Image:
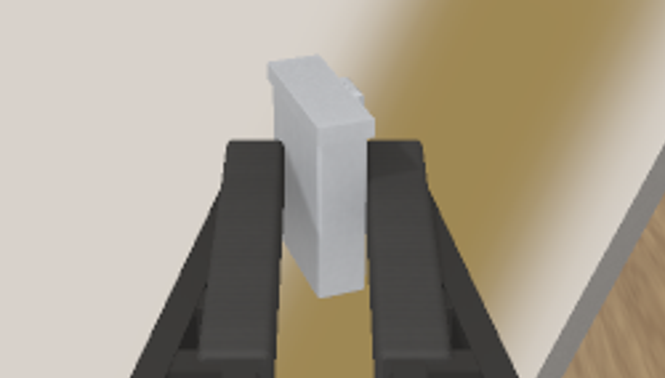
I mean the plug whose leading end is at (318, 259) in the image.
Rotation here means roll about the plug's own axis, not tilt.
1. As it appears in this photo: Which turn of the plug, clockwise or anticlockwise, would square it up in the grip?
clockwise
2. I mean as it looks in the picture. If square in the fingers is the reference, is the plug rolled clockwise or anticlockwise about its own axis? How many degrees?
anticlockwise, 20°
